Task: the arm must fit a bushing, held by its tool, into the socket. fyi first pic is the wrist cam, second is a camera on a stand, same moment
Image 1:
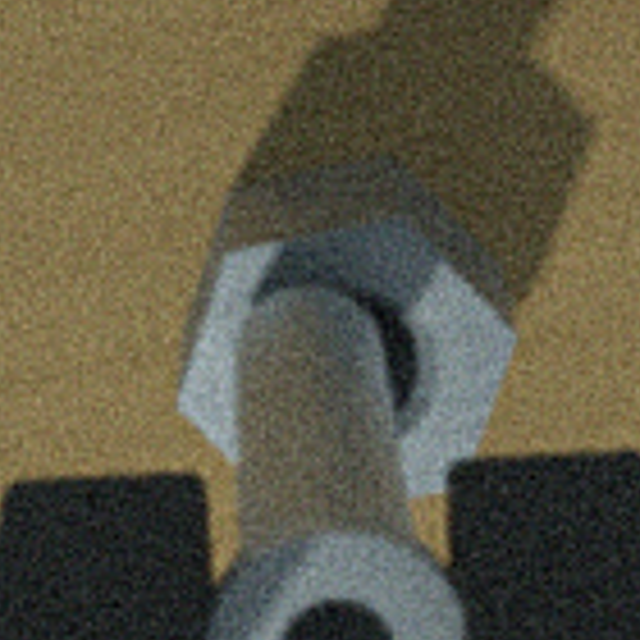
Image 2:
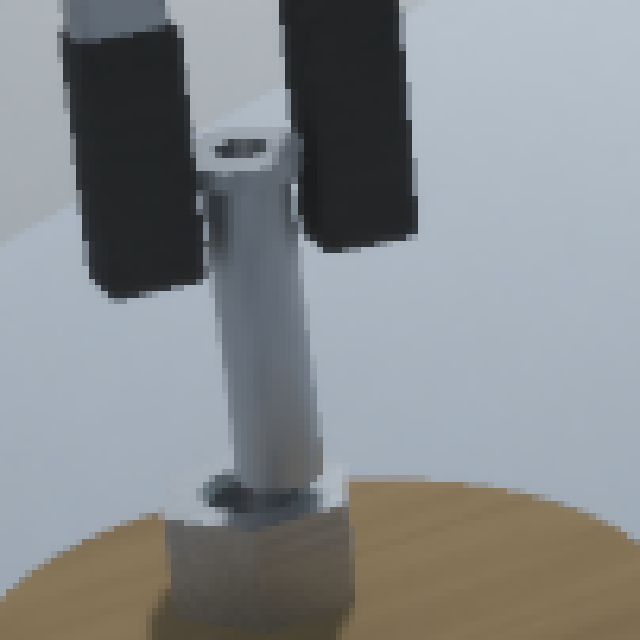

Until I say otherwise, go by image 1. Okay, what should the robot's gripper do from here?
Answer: Shift the bushing 2.1 mm right and 2.1 mm to the far side. Then guide it straight in.
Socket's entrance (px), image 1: [346, 372]
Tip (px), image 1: [307, 355]
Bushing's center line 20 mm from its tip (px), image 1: [324, 521]
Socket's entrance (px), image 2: [254, 489]
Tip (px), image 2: [280, 472]
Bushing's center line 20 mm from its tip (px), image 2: [256, 273]
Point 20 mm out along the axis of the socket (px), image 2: [232, 289]
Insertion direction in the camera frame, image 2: [0.07, 0.85, 0.52]
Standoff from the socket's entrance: 2.0 mm
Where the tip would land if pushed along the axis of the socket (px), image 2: [282, 492]
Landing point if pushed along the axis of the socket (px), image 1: [306, 340]
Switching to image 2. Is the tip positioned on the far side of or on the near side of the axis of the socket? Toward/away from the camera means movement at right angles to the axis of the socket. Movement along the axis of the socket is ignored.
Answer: Near side
